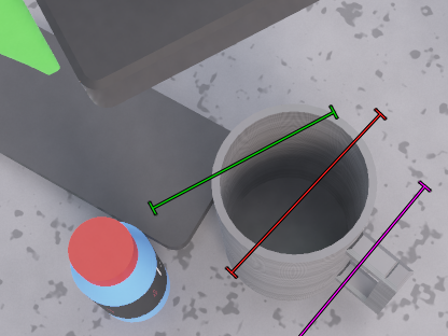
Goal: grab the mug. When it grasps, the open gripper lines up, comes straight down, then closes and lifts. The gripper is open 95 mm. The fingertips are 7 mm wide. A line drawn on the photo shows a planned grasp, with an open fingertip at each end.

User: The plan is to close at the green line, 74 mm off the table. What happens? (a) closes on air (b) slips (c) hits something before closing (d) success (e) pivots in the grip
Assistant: b
